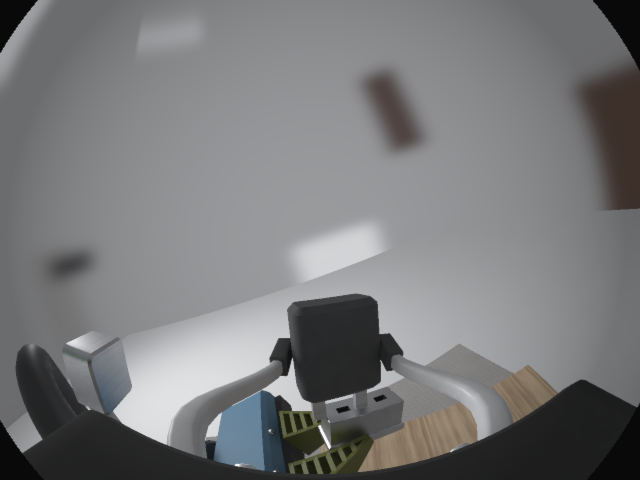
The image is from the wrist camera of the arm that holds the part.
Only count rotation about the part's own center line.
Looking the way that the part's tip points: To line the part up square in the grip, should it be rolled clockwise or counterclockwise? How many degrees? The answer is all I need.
17 degrees clockwise
